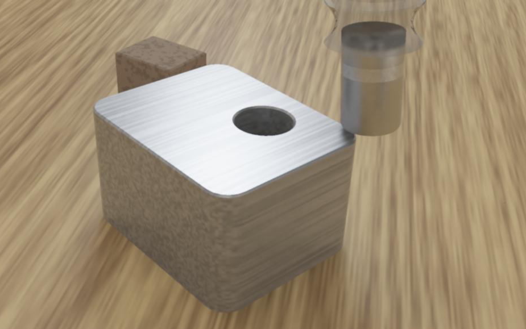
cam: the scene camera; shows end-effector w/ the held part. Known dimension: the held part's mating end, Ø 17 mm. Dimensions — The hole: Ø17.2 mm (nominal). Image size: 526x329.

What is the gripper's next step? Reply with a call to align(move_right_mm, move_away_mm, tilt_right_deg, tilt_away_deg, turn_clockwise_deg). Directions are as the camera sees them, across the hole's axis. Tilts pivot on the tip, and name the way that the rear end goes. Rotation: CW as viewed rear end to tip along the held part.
align(-30.1, -0.1, 5, -4, 0)
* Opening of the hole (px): (264, 120)
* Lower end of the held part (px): (370, 124)
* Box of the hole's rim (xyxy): [233, 106, 294, 135]
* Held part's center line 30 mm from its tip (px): (373, 19)
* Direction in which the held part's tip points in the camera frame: [0.03, 0.88, 0.47]
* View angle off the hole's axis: 61°
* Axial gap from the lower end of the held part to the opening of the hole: 1.7 mm
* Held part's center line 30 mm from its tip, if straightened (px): (384, 22)
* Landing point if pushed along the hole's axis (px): (369, 129)
